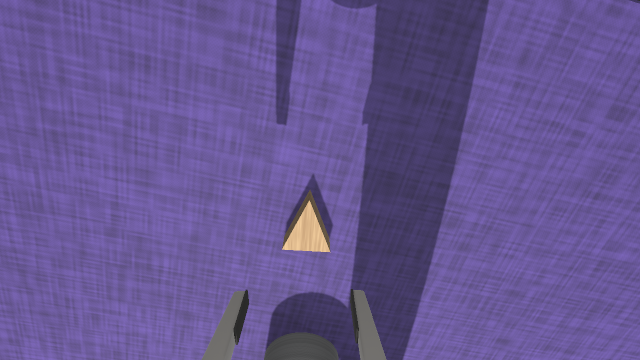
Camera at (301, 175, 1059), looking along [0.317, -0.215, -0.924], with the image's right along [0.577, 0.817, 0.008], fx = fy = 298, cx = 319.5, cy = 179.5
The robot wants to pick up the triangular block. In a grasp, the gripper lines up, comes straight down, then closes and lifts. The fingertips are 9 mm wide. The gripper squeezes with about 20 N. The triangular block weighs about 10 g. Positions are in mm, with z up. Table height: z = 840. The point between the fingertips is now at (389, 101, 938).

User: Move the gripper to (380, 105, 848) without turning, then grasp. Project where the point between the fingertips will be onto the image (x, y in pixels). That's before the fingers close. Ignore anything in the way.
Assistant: (303, 200)

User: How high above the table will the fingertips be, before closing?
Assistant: 8 mm

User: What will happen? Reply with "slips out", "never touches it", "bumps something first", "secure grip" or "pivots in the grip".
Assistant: secure grip
